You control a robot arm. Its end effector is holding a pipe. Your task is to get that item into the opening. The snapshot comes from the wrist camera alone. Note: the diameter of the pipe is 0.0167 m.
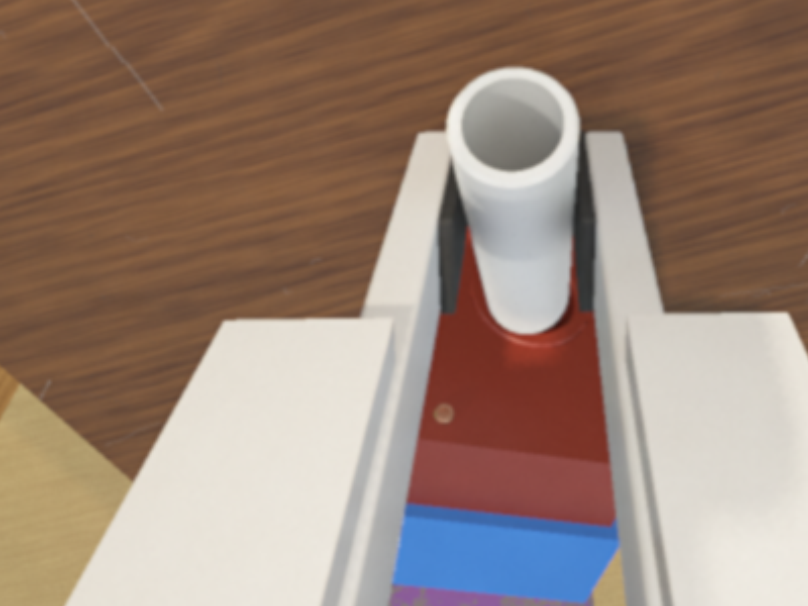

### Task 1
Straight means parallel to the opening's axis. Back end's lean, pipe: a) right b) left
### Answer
b
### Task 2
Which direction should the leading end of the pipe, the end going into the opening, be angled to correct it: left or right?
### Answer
left
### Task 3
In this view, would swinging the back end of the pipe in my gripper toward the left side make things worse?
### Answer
Yes
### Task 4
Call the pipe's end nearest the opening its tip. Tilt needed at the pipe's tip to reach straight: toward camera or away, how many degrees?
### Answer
Toward, 28°
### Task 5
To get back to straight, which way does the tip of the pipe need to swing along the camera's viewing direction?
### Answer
Toward the camera
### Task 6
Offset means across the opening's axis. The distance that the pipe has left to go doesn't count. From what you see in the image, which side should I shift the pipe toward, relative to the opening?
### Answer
The right
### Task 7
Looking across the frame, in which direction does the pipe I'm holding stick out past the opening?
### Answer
To the left.
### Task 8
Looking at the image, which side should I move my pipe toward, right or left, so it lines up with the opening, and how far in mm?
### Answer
Right, 1 mm
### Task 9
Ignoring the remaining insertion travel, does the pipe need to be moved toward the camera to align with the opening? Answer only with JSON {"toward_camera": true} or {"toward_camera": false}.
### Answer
{"toward_camera": false}
